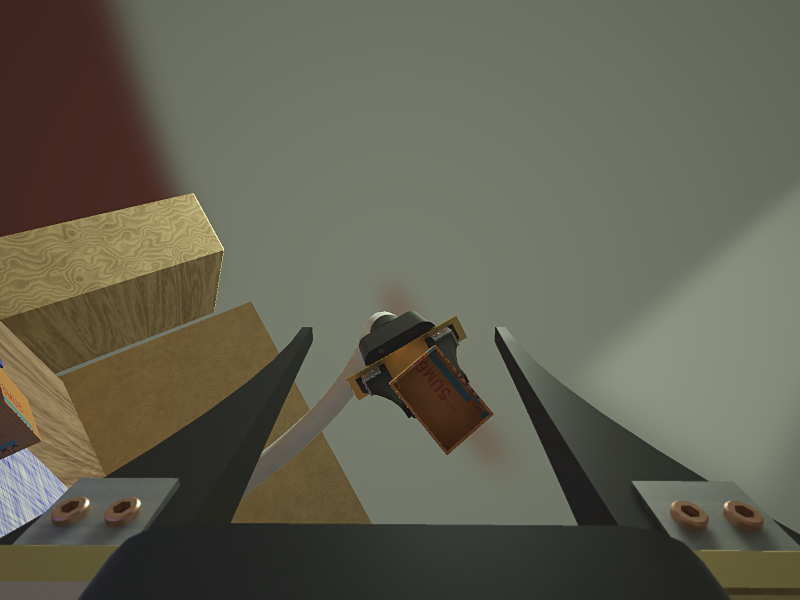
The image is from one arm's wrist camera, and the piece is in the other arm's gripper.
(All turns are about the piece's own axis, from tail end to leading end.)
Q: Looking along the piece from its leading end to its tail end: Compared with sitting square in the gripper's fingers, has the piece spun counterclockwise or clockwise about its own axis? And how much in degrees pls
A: Counterclockwise, 9.7 degrees

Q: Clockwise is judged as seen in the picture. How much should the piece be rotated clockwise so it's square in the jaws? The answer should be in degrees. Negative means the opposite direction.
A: +9.7

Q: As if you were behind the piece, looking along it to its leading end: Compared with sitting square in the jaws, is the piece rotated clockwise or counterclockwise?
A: Clockwise

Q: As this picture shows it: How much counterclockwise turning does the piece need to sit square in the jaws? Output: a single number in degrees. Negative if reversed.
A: -9.7
